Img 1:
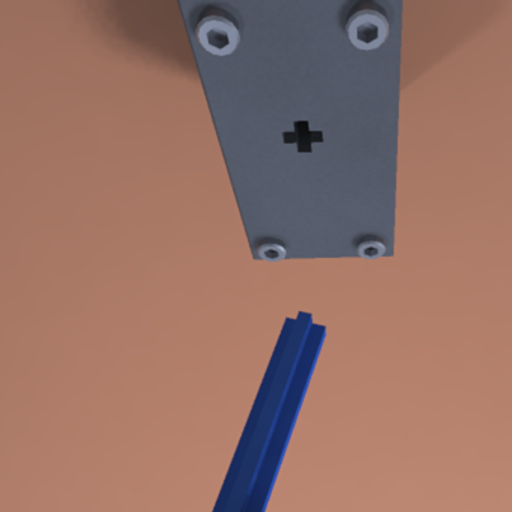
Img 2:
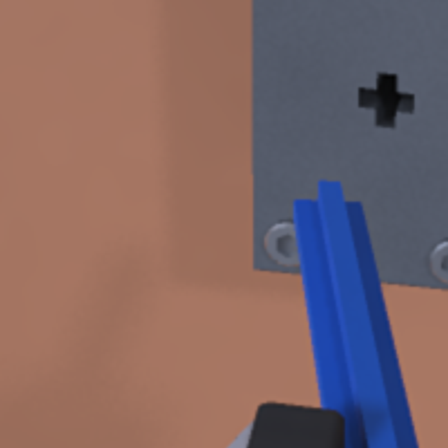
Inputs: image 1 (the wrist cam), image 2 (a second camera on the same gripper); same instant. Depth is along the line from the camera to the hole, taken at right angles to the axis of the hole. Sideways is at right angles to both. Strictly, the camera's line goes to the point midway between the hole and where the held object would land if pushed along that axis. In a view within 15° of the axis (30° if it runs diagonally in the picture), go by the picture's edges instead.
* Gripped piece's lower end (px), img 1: [306, 325]
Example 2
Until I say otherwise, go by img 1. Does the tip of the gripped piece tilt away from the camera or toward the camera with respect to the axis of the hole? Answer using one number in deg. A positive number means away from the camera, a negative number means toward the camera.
8
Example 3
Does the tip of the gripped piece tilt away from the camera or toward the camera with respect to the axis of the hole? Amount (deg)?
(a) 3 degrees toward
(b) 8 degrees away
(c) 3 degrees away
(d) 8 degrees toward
b
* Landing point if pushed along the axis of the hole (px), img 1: [310, 131]
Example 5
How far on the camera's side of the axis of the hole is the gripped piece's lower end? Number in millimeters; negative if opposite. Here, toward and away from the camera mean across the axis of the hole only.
1.4
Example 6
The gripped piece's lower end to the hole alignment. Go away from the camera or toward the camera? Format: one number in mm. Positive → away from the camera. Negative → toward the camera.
1.4
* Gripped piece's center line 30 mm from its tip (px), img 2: [359, 380]
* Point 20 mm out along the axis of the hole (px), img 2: [367, 143]
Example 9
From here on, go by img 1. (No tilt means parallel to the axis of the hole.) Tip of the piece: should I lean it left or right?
Left.
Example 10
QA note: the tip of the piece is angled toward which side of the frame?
Right
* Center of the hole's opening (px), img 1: [302, 137]
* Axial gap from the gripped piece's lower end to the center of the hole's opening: 41.0 mm
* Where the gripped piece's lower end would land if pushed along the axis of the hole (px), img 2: [374, 108]
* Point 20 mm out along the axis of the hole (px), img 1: [300, 226]
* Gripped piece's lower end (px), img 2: [327, 209]
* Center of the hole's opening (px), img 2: [386, 100]
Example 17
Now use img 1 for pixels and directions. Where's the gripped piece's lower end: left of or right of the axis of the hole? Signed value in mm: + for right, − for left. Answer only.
1.4
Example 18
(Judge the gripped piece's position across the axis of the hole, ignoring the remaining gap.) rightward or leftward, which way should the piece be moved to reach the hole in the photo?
leftward
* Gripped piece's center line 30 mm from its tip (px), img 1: [251, 477]
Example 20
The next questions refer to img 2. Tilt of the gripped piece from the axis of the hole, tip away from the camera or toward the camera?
Toward
